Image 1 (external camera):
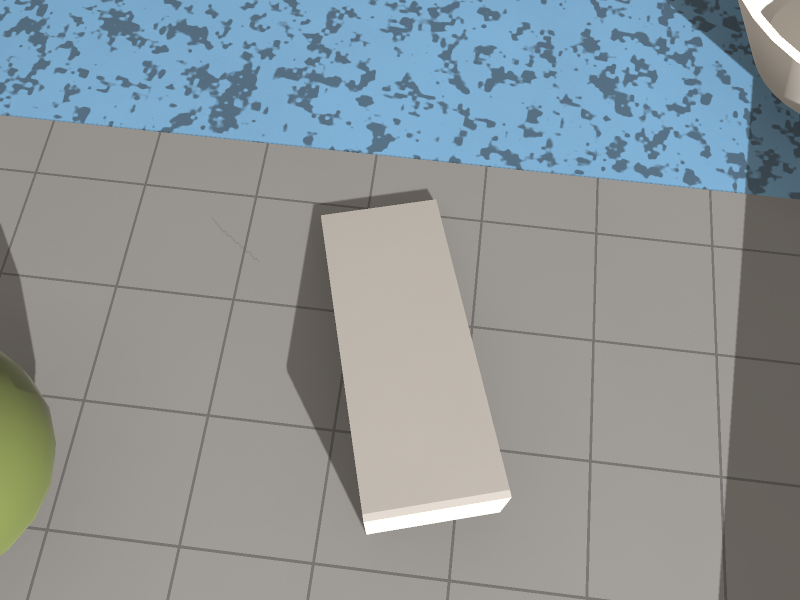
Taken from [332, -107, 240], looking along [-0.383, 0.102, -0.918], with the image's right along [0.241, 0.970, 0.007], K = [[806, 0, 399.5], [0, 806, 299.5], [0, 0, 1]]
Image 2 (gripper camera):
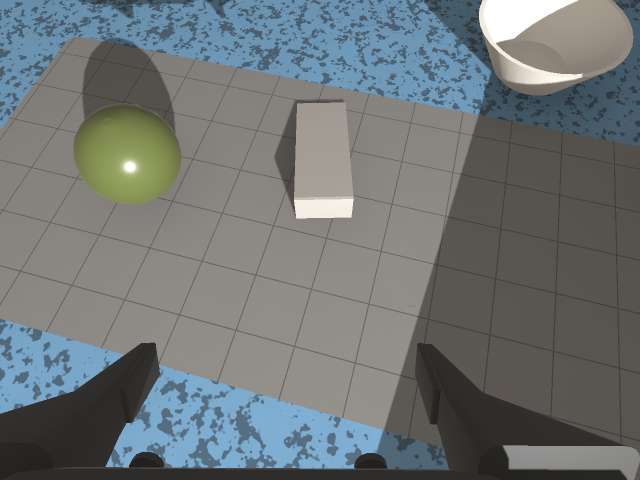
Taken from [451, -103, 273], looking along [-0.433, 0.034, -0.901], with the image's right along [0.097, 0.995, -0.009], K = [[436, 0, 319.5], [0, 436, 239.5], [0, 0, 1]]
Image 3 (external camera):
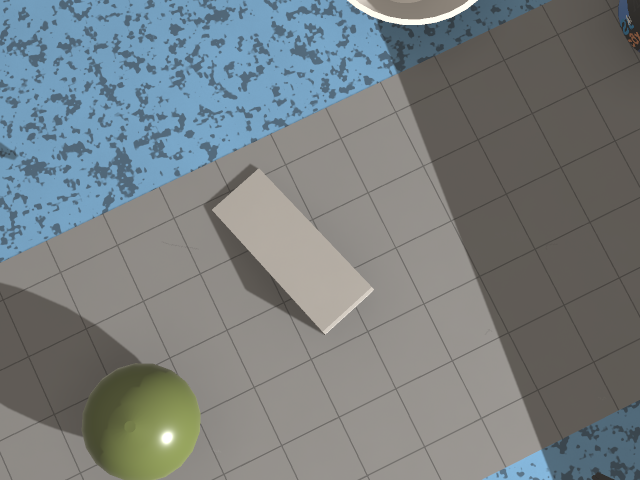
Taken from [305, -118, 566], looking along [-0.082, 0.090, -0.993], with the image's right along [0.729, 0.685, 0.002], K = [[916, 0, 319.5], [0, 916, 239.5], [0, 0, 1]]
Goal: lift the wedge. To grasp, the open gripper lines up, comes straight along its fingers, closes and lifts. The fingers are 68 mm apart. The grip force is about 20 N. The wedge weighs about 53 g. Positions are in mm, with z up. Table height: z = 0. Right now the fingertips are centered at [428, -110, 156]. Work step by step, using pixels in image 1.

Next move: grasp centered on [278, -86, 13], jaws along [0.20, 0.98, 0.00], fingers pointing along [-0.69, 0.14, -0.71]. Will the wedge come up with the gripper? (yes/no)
Open fingertips: [300, 433] and [537, 424]
Their height above the table: 13 mm
Way in: clear.
The fingers overlap it by 21 mm from their tips.
Width at the pads: 41 mm
Once gripped, the pads press on it about 5° from head-on.
Weight: about 53 g
Center of mass: [411, 388]
The pads can hold that.
Answer: yes
